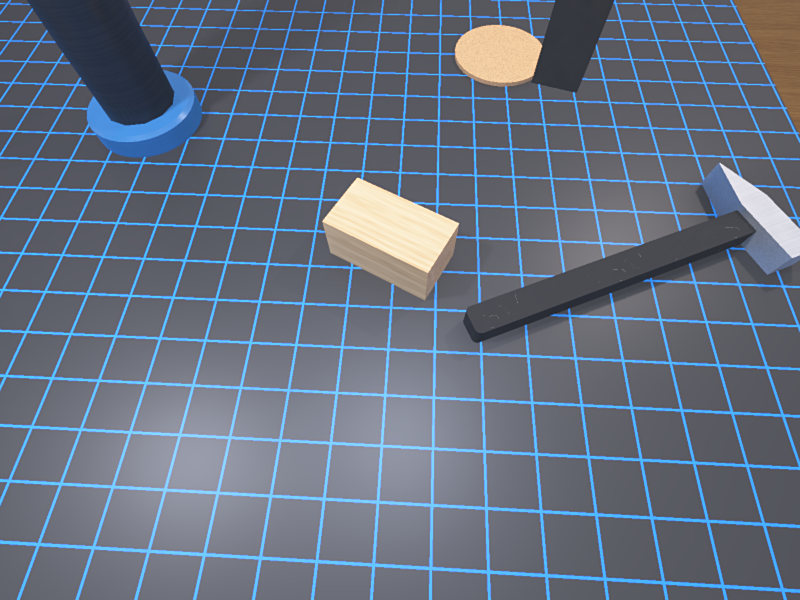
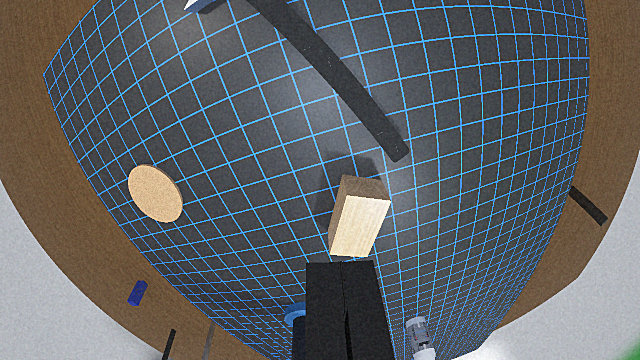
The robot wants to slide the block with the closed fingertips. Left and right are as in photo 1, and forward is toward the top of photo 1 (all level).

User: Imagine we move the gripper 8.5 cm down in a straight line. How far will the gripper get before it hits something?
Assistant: All the way
